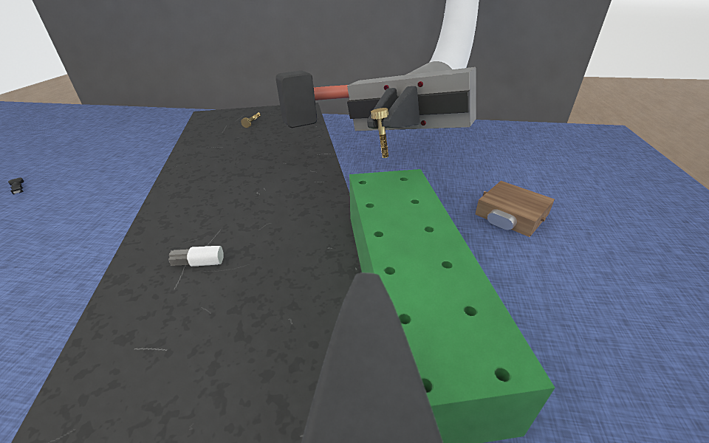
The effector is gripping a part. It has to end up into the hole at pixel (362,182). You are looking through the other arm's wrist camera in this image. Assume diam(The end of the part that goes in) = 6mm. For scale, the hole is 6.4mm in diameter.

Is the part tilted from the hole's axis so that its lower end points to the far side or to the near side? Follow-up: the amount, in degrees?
near side, 7°
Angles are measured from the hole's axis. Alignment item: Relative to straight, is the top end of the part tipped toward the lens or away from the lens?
The top end is tipped 7° away from the lens.
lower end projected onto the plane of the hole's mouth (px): (385, 167)
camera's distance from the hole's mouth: 29.3 cm
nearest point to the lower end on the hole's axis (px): (362, 170)
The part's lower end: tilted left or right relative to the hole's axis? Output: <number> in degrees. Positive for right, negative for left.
10
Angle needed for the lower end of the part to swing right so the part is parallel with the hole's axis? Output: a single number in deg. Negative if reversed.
-10
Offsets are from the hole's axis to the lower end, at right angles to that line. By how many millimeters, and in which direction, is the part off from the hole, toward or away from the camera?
26.3 mm away from the camera
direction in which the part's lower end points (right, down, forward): [0.17, 0.86, 0.48]
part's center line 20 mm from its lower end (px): (382, 134)
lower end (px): (385, 156)
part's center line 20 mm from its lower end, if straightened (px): (386, 135)
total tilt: 12°
